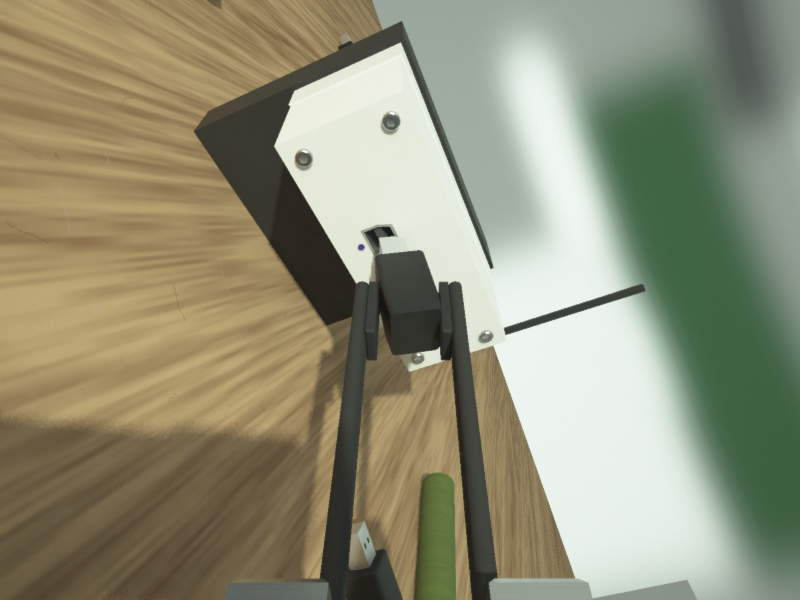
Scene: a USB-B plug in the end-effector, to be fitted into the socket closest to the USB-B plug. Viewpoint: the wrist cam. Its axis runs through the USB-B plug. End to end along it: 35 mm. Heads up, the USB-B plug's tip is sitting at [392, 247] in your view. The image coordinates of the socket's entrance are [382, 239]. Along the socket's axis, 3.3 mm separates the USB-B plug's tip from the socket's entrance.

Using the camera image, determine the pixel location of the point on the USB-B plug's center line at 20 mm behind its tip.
[404, 292]
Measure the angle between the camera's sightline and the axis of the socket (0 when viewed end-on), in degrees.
32
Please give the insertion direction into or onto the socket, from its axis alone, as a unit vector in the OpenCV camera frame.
[-0.03, -0.62, 0.78]
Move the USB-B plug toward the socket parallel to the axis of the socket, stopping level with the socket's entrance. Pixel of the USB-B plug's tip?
[392, 241]
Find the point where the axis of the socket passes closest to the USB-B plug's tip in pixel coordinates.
[382, 245]
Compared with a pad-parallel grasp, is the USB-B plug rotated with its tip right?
No
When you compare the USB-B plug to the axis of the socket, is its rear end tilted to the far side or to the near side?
Far side
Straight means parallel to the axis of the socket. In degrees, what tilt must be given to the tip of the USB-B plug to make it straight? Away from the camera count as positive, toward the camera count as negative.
+2°
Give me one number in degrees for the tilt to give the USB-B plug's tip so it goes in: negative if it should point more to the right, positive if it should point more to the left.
-9°
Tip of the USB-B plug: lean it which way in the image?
Right
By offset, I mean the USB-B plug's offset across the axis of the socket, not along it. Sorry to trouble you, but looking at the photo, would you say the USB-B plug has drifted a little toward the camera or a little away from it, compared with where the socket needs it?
away
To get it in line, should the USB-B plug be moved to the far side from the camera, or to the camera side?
To the camera side, 0.9 mm.
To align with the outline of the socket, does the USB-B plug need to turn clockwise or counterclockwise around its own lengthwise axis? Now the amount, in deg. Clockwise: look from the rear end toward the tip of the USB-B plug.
22 deg counterclockwise
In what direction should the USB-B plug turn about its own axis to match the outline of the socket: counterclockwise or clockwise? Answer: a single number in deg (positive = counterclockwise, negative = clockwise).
22
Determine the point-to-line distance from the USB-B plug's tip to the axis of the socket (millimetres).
3.0
